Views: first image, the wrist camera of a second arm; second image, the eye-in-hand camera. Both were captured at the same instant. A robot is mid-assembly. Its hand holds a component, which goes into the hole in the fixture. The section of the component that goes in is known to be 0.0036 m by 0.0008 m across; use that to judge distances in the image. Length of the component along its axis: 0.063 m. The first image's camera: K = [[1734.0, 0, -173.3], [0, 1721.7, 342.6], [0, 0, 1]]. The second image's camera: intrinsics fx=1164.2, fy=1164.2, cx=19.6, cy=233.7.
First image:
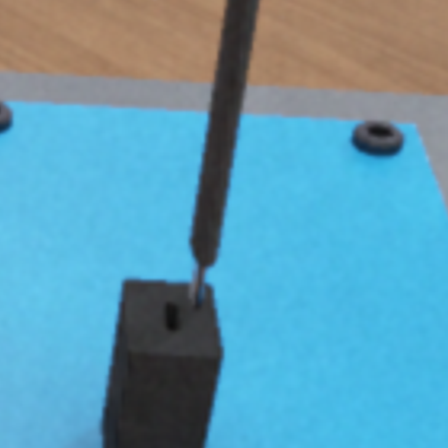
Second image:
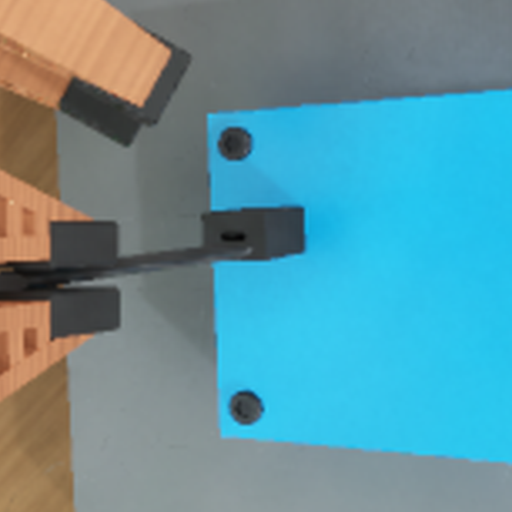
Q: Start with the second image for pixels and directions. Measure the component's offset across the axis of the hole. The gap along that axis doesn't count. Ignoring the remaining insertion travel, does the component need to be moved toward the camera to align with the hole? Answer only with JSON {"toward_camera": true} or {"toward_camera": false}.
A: {"toward_camera": false}

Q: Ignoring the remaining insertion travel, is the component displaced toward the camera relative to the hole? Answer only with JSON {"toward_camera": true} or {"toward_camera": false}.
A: {"toward_camera": true}

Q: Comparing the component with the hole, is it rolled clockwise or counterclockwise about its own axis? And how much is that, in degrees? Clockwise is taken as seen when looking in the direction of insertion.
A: Can't tell exactly from this view: somewhere between 12° clockwise and 16° counterclockwise. I'd look again from closer, or from another side.

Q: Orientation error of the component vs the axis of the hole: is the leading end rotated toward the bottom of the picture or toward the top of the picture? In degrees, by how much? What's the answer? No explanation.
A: Down, 1°

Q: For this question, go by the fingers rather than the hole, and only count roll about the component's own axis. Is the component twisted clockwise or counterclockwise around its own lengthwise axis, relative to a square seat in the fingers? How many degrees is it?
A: Unclear from this view: probably between 8° clockwise and 20° counterclockwise. I'd look again from closer, or from another side.

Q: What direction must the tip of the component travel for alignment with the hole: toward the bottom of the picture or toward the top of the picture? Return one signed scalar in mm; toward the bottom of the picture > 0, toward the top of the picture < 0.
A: -2.2

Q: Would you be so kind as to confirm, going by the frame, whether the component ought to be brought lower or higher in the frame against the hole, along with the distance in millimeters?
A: Higher, 2.2 mm
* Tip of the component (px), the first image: (195, 298)
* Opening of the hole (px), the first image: (171, 316)
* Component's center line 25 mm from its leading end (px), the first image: (237, 33)
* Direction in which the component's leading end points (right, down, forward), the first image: [0.00, 0.80, 0.61]
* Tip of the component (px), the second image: (241, 249)
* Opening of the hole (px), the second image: (233, 236)
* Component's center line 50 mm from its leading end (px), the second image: (68, 273)
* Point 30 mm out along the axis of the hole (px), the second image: (138, 251)
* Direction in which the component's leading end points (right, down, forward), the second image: [0.57, -0.05, 0.82]
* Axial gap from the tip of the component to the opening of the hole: 0.9 mm
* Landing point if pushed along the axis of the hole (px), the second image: (243, 249)
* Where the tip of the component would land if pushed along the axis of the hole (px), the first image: (194, 306)

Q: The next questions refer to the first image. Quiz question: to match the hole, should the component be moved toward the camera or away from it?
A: Toward it
